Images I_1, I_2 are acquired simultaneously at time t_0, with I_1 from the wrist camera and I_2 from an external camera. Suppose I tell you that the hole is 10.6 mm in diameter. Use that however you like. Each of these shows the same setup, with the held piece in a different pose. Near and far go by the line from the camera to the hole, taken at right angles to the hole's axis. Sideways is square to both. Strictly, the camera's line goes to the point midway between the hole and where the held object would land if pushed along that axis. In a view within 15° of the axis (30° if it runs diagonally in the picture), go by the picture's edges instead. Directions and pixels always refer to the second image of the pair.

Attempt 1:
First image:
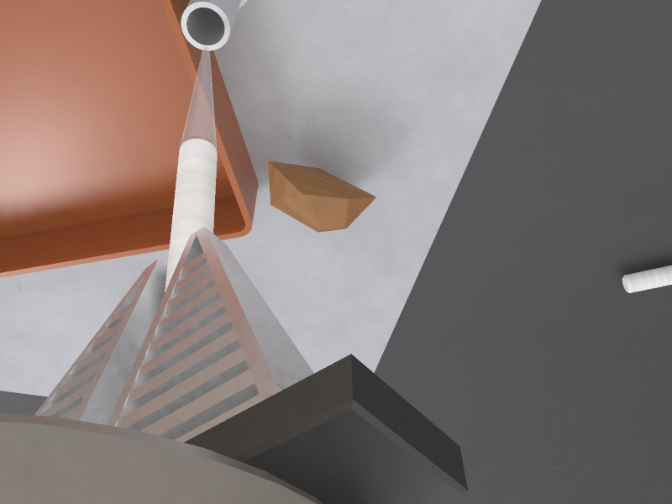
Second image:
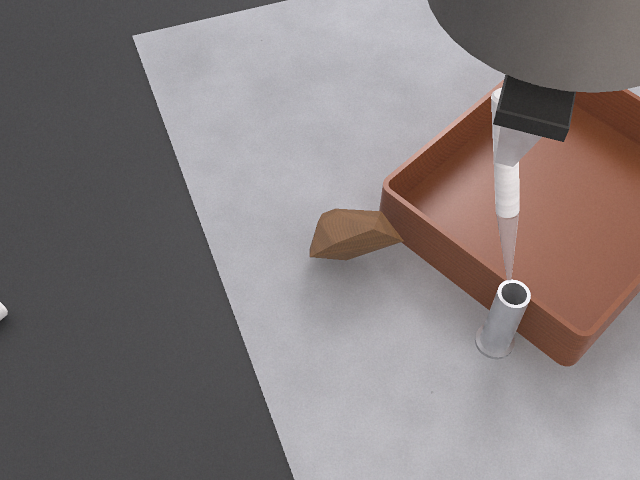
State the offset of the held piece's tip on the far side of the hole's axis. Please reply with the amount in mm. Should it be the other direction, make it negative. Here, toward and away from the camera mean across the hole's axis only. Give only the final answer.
1.8
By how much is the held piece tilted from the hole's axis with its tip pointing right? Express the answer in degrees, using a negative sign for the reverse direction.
15
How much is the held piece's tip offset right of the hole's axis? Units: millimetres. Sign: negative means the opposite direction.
-3.9
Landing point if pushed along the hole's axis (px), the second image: (506, 286)

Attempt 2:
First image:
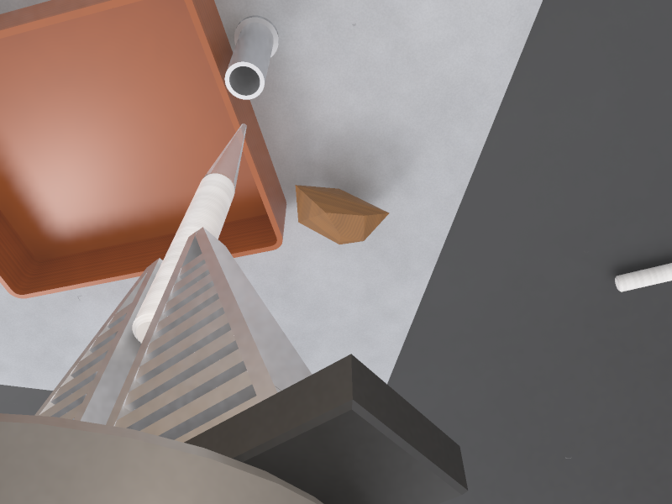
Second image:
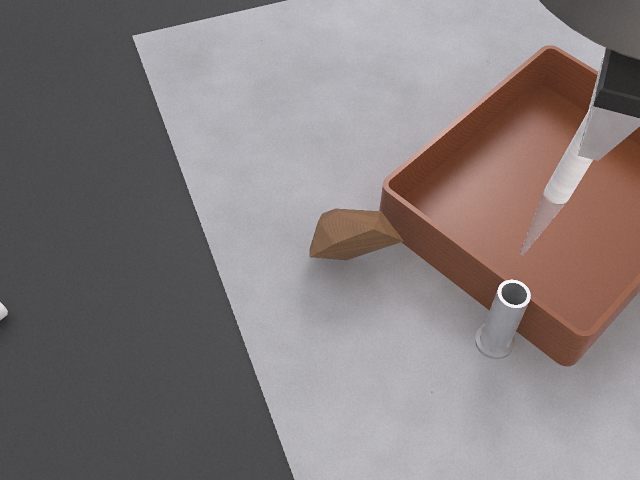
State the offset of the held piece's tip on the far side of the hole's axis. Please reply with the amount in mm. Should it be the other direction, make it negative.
-1.7
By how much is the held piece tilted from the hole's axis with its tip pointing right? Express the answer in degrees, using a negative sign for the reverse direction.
-5
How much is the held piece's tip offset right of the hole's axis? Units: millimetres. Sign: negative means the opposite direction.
-3.1
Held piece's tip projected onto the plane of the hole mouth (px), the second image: (505, 293)

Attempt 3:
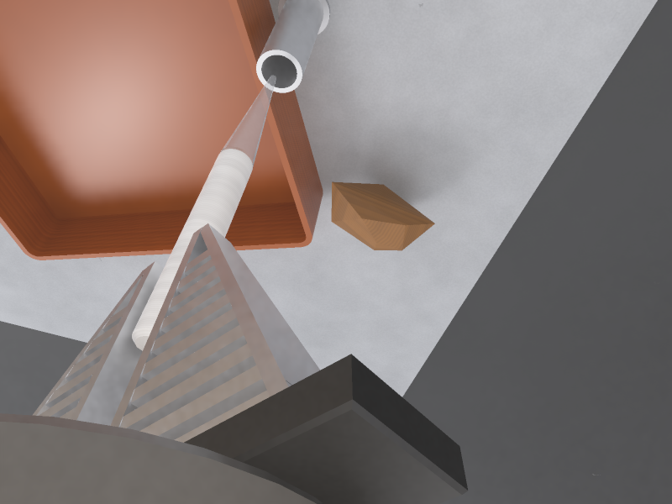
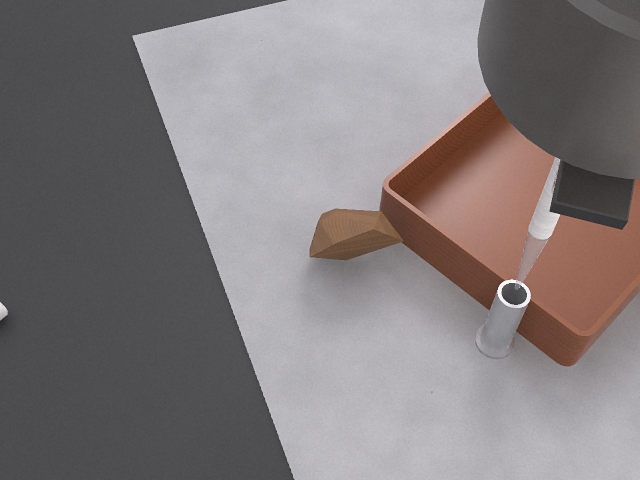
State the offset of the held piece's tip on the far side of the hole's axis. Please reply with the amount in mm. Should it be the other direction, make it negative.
1.4
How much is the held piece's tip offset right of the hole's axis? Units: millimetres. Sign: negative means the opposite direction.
0.1
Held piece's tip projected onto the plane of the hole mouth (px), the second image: (515, 291)

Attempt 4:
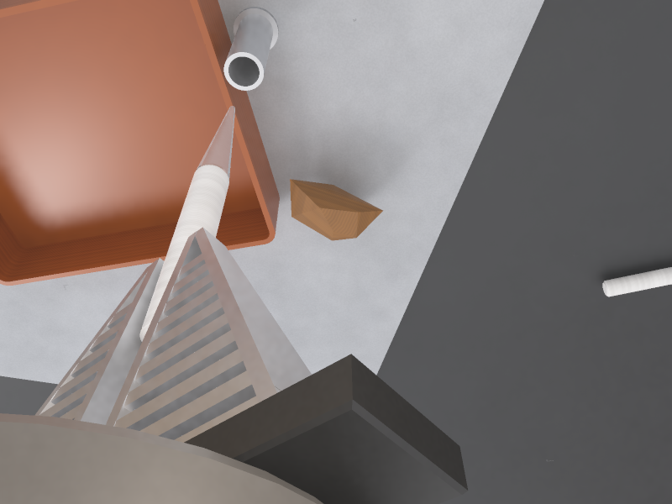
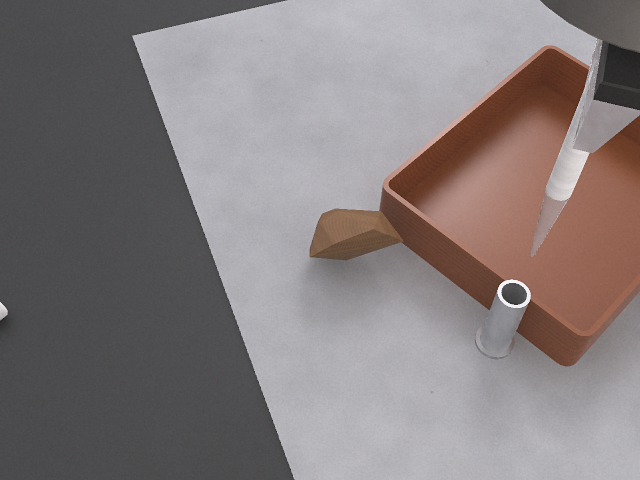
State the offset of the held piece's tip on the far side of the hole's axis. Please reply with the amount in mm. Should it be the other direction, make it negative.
-0.5
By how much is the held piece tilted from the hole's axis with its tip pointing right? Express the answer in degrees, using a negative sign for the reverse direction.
0
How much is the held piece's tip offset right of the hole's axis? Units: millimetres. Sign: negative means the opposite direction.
0.7
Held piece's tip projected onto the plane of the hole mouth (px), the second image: (515, 295)

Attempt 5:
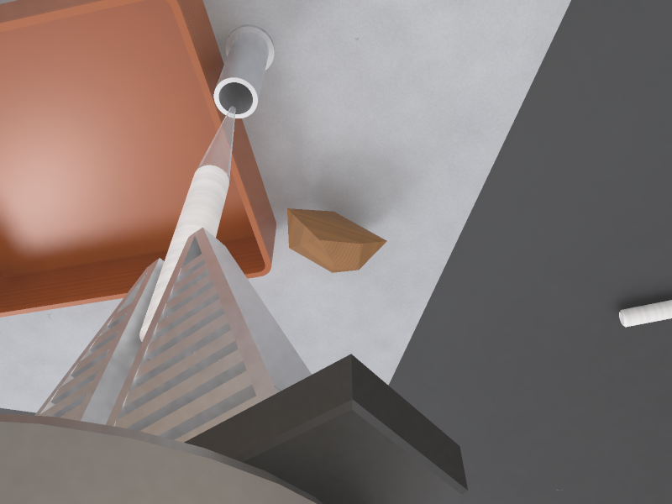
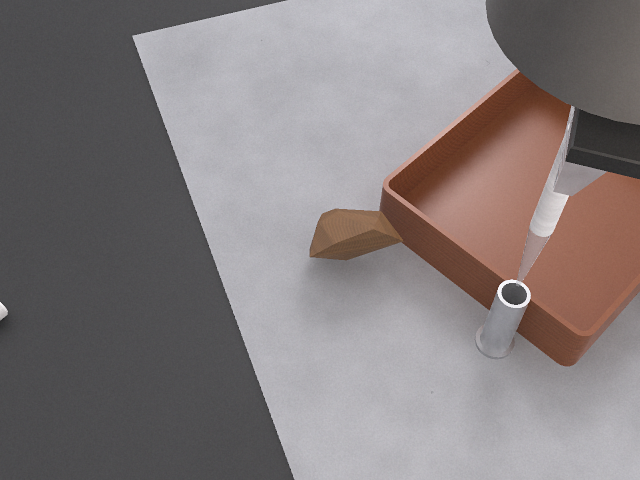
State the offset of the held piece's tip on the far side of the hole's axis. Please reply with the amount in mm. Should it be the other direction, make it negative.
0.0
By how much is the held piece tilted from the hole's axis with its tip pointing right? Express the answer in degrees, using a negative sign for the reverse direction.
0
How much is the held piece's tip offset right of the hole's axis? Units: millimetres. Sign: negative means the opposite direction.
0.0
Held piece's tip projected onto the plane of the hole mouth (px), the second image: (514, 293)

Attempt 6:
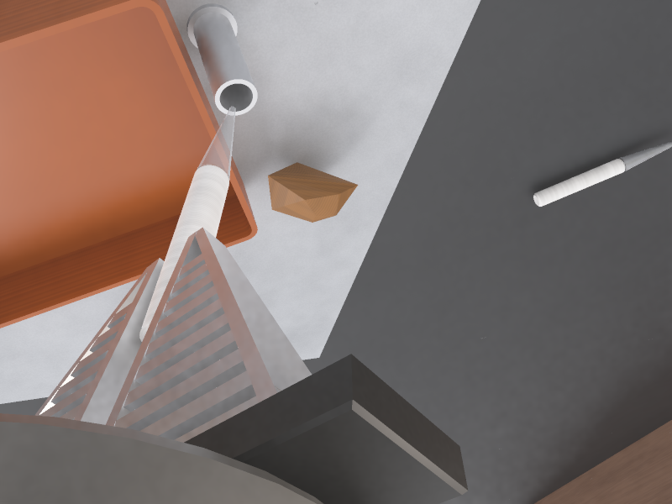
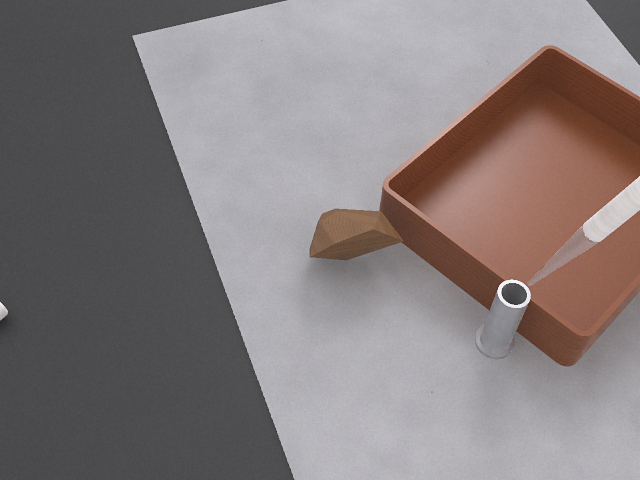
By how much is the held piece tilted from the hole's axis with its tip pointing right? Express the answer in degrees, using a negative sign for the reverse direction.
-20
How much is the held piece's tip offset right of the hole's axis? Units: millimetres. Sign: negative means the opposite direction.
4.0
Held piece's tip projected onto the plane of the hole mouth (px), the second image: (524, 295)
